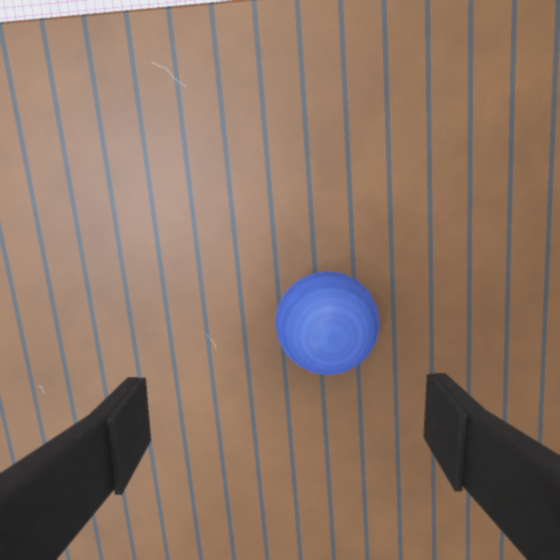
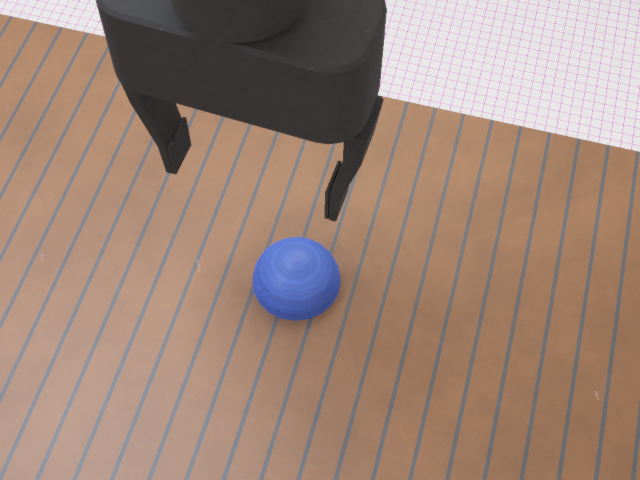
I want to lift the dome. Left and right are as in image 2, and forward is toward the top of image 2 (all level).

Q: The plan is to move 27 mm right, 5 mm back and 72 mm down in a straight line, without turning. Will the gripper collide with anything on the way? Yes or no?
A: No
